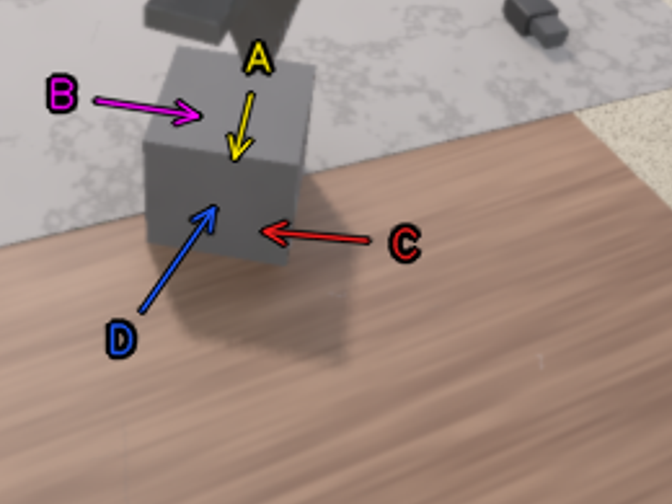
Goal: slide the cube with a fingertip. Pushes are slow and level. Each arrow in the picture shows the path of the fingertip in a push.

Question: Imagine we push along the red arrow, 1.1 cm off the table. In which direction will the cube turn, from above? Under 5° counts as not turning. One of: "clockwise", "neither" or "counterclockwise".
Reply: clockwise

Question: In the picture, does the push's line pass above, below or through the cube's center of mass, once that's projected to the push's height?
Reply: Below it

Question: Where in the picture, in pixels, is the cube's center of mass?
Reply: (231, 153)

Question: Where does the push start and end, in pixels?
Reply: From (367, 240) to (264, 231)
